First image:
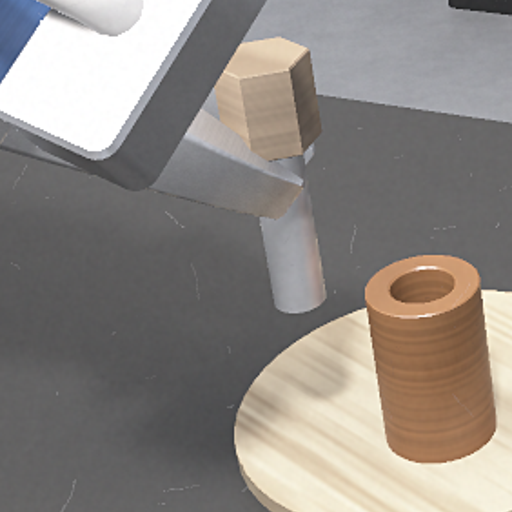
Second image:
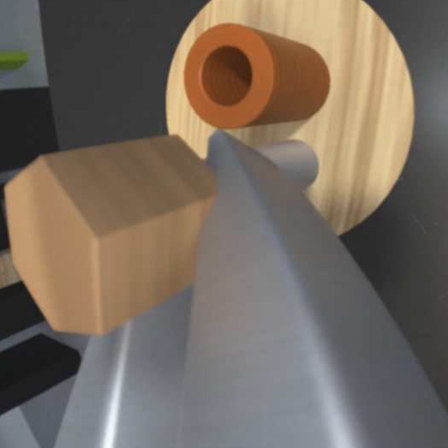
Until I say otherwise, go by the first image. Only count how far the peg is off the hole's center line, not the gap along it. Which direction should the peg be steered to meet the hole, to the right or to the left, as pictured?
It should be steered to the right.
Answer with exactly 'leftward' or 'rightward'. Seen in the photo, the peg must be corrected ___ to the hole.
rightward
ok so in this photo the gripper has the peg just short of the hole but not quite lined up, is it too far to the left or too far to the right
too far to the left
